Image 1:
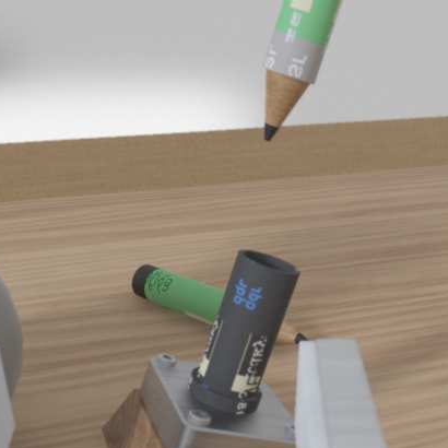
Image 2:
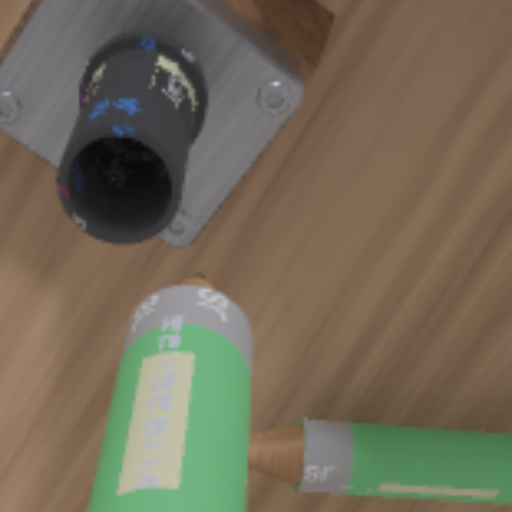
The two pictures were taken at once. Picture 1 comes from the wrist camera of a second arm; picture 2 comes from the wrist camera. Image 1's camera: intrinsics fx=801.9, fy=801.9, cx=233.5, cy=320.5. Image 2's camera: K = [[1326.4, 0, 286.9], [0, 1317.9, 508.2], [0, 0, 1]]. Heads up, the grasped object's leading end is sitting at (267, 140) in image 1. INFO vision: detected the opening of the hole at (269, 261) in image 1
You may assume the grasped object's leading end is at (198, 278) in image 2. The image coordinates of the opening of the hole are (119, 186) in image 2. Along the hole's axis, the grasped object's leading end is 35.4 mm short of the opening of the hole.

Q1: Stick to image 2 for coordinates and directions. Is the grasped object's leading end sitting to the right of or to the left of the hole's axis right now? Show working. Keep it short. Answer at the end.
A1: Leading end at (198, 278), hole at (119, 186)
Gap along the axis ≈ 35.4 mm
Pushed straight in, it lands at (209, 188)
Its miss has a component of 88.9 px right
Scale that way ≈ 5.95 px/mm
Offset = 88.9 / 5.95 = 14.9 mm
So: Right
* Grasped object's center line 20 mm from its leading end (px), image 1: (287, 78)
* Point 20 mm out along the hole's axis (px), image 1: (290, 203)
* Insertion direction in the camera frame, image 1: [-0.31, 0.91, 0.28]
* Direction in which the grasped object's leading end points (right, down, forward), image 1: [-0.31, 0.91, 0.29]
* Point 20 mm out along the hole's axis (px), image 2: (106, 234)
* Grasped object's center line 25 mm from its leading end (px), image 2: (187, 357)
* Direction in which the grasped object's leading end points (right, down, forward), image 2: [0.00, -0.57, 0.82]
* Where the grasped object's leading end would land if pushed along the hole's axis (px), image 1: (232, 244)
